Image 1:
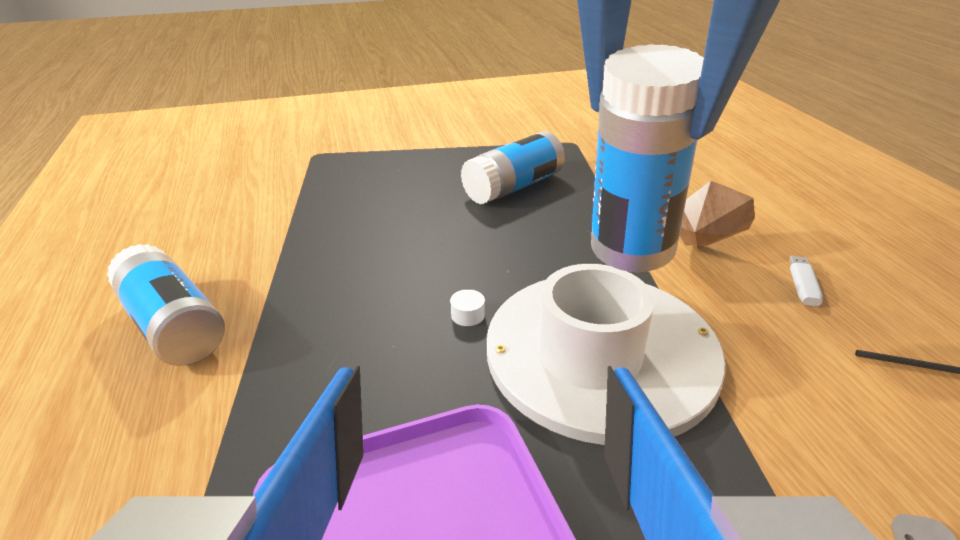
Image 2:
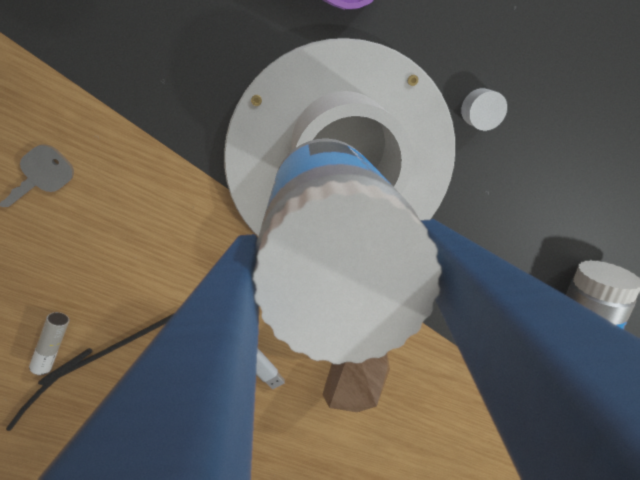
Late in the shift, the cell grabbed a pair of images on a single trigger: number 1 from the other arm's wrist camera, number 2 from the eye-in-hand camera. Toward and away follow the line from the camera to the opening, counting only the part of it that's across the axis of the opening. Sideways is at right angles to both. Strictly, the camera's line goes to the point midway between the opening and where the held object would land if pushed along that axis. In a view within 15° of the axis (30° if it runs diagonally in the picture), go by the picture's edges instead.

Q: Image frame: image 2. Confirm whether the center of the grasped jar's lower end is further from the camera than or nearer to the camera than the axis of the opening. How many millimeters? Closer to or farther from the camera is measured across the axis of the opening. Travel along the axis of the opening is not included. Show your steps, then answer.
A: Image 2: leading end at [324, 188], opening at [353, 166]
Image 1: leading end at [633, 247], opening at [597, 295]
Let g be the gap along the axis, d the offset away from image 2's camera, and s the offset to the right in image 2
s ≈ -16.4 mm
In image 2 it looks 2.5 mm out along the axis: 0.33 g + 0.94 d + 0.11 s = 2.5
In image 1 it looks 26.4 mm out along the axis: 0.8 g + 0.59 d + 0.1 s = 26.4
Solving: g = 42.7 mm, d = -10.4 mm
Answer: 10.4 mm nearer
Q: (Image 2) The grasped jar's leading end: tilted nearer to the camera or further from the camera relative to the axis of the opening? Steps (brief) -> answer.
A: If it were straight, the grasped jar would be seen about 21° from end-on
It's seen about 13° from end-on
Its tail end leans 21 - 13 = 8° nearer to the camera, so its leading end points further from the camera
Answer: further
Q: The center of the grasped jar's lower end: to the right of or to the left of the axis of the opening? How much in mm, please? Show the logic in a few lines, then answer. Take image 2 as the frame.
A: Leading end at [324, 188], opening at [353, 166]
Gap along the axis ≈ 43.0 mm
Pushed straight in, it lands at [316, 159]
Its miss has a component of 32.1 px to the left
Scale that way ≈ 1.95 px/mm
Offset = 32.1 / 1.95 = 16.5 mm
Answer: 16.5 mm left
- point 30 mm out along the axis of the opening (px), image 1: [603, 250]
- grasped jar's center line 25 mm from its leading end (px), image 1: [638, 206]
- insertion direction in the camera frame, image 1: [0.00, 0.82, 0.58]
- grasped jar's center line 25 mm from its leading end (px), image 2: [327, 203]
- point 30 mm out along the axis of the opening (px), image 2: [363, 185]
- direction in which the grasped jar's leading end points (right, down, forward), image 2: [-0.04, -0.33, 0.94]
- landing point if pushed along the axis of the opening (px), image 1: [622, 313]
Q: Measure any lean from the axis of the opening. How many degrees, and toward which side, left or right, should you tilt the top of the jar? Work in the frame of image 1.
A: 2 degrees, right
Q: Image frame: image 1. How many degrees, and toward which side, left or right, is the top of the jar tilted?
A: 2 degrees, left
